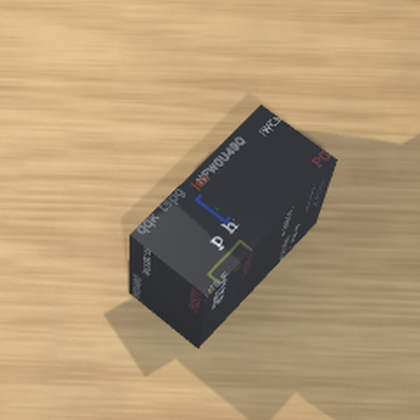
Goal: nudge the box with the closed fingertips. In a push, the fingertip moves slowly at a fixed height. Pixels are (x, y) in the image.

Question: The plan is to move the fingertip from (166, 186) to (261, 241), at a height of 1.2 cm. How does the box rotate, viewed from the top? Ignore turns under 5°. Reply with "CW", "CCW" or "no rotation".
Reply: CW
